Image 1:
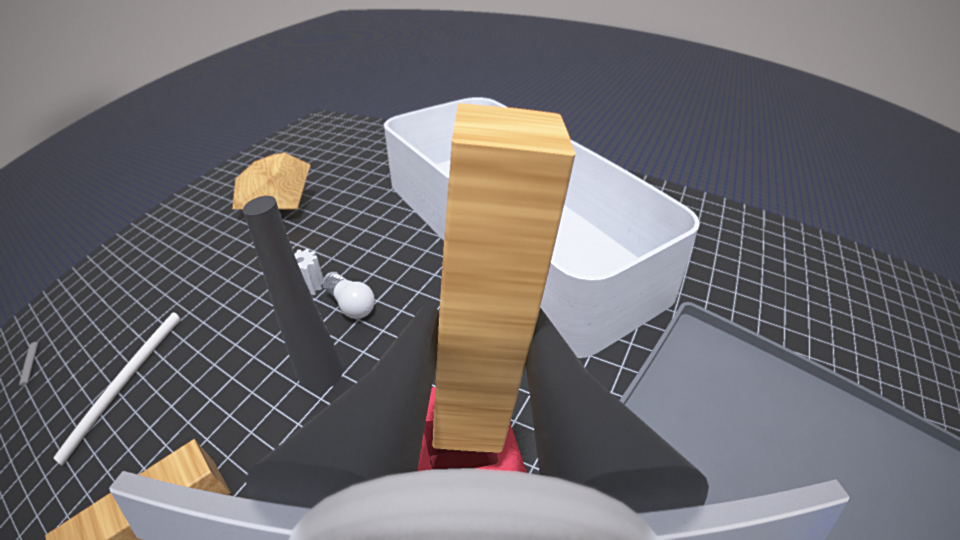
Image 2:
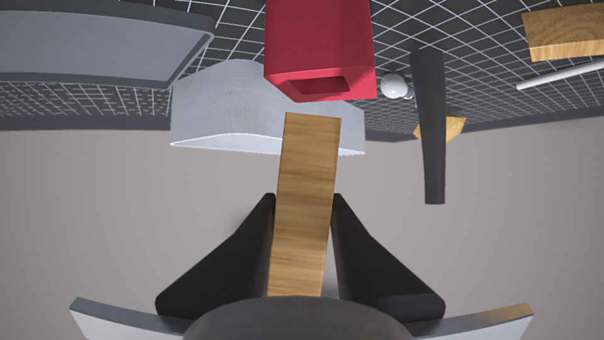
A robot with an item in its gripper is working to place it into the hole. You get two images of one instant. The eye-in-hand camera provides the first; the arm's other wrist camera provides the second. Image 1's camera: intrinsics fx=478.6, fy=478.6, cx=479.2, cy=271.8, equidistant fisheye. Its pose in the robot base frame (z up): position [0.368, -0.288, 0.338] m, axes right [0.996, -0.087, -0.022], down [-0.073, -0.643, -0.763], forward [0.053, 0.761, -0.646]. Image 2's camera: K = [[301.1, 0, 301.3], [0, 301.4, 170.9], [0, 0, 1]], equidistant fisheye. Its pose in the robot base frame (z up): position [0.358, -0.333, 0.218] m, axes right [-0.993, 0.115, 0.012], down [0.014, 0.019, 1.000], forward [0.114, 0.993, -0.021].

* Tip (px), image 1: [468, 421]
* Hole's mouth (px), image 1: [459, 442]
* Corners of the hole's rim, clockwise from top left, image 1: [421, 422], [483, 409], [499, 463], [433, 477]
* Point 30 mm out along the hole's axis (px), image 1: [454, 398]
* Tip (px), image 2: [313, 119]
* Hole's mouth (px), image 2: [321, 86]
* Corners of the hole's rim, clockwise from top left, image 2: [287, 80], [344, 75], [350, 91], [302, 95]
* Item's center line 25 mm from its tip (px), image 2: [307, 173]
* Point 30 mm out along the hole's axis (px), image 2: [322, 149]
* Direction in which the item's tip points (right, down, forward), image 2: [0.11, -0.99, -0.01]
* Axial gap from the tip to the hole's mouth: 16.1 mm
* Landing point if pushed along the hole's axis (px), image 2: [312, 85]
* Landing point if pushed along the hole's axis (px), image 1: [470, 443]
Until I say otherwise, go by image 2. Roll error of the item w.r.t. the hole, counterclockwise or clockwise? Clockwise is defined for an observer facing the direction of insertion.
Clockwise
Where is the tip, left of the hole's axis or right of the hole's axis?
Left
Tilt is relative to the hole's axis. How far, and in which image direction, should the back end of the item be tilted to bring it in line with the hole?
7° to the right
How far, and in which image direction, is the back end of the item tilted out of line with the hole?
7° to the left
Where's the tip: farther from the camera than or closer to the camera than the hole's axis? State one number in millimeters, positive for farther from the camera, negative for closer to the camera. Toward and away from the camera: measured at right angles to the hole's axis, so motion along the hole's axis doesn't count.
-0.7
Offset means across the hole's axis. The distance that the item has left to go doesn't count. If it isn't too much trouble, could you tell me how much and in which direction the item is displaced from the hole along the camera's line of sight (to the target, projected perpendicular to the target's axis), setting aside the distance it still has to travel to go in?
0.7 mm toward the camera
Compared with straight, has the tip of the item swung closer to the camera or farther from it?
closer
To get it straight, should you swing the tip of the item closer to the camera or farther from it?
farther
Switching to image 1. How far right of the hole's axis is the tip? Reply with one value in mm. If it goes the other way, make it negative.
4.1
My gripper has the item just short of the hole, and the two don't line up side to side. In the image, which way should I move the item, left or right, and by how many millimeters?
Left, 4.1 mm
